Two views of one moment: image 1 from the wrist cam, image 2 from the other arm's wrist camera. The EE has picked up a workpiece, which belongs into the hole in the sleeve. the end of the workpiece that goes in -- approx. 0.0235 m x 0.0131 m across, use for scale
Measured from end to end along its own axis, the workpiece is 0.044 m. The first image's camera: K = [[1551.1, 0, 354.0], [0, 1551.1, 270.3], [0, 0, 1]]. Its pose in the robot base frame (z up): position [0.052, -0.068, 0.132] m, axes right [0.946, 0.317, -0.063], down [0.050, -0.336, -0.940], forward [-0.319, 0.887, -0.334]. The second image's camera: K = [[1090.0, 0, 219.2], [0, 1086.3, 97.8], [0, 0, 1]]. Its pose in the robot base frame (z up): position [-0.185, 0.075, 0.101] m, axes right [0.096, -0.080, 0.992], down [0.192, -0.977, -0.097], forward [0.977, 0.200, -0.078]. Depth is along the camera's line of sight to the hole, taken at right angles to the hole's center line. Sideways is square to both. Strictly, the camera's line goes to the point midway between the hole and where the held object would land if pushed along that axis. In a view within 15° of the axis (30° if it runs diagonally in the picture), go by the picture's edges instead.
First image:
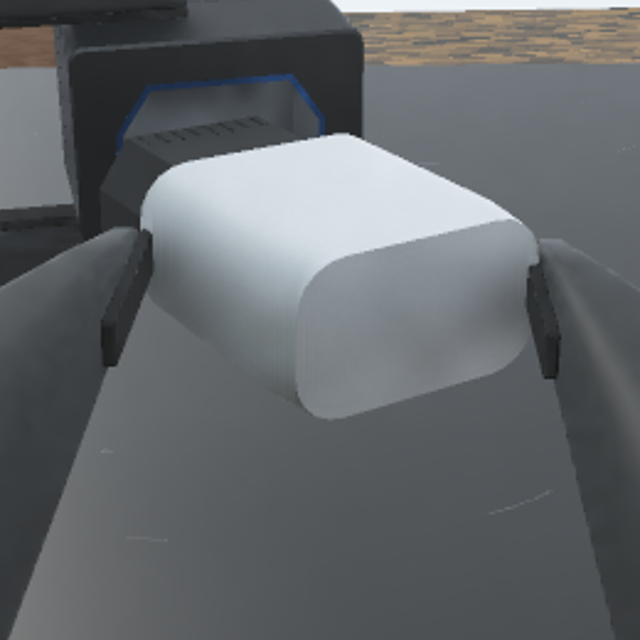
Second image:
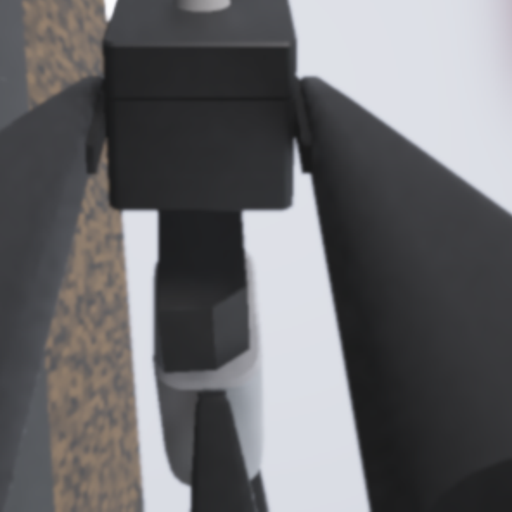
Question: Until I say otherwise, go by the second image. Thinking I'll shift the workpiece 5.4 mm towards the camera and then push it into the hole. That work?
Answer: Not yet. That move goes the wrong way. Swing the workpiece's tail end 3° left and 19° towards the camera, pivoting on its tip. Shift the workpiece 5.4 mm away from the camera. Then guide it straight in.
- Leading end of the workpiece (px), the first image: (194, 181)
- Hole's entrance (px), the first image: (222, 138)
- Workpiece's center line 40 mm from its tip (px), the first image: (394, 301)
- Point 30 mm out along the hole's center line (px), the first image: (273, 238)
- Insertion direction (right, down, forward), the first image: [-0.25, -0.42, 0.87]
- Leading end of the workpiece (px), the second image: (200, 245)
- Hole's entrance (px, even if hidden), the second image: (202, 157)
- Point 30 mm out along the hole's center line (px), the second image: (203, 328)
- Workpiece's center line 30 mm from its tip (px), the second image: (210, 366)
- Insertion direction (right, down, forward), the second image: [0.00, -0.93, -0.37]
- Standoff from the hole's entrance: 11.9 mm
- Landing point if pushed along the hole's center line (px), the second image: (200, 172)
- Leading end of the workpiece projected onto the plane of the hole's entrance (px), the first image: (178, 144)
